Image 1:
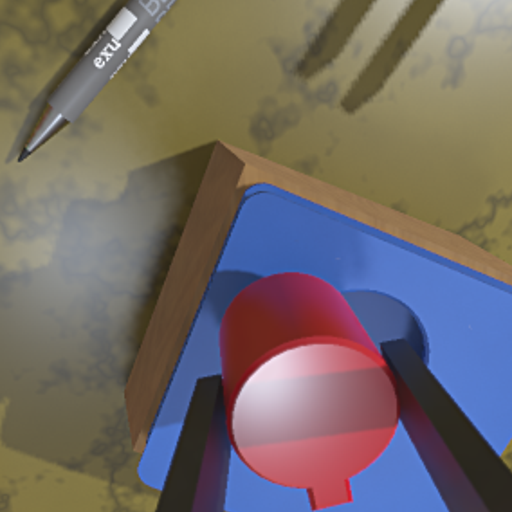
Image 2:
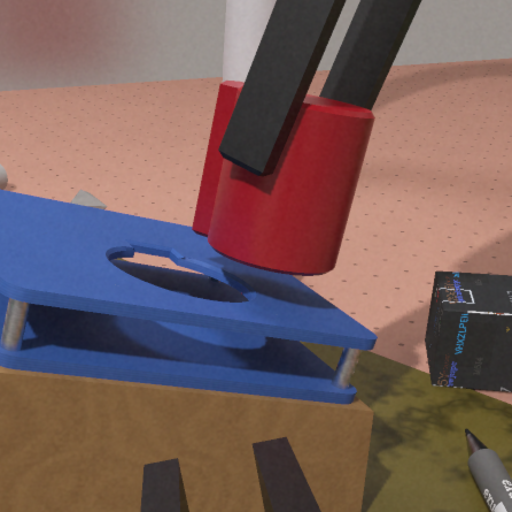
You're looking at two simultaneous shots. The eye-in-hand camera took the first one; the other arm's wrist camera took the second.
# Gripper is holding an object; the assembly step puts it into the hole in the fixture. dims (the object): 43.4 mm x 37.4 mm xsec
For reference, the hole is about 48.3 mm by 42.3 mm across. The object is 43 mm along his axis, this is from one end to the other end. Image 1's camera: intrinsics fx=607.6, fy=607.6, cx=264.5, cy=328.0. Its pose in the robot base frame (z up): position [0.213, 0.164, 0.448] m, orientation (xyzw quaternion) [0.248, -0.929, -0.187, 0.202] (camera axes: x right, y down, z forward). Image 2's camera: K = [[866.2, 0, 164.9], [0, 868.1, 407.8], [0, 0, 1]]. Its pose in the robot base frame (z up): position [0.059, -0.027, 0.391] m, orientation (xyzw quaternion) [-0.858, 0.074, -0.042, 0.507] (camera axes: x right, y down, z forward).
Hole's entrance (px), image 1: x=355, y=359
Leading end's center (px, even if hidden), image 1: x=286, y=335
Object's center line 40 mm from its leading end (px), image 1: x=312, y=411
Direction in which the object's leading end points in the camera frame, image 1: [-0.11, -0.40, 0.91]
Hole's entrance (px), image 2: x=181, y=272
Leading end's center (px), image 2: x=270, y=255
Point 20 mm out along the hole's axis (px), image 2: x=201, y=203
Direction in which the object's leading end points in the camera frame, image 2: [-0.18, 0.89, 0.42]
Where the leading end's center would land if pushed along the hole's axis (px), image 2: x=259, y=288
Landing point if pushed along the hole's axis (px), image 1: x=284, y=322
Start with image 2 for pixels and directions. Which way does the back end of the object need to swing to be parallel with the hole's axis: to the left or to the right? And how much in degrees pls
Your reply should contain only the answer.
Right, 5°
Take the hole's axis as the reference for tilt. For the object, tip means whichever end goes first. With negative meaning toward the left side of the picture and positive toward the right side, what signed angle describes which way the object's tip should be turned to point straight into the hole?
-5°
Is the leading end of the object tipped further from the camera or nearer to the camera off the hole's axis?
Further
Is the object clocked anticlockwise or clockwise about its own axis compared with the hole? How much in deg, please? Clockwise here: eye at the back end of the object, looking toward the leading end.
Anticlockwise, 34°
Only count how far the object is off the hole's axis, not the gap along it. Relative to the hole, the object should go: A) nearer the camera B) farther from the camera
A
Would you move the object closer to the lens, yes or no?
Yes
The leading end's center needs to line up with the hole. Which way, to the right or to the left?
Left
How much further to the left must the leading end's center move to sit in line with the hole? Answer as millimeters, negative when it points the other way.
+22.8
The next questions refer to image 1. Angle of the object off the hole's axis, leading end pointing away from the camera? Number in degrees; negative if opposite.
-3
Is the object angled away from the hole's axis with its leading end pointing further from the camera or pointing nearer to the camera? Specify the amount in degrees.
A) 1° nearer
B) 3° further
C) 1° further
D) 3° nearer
D
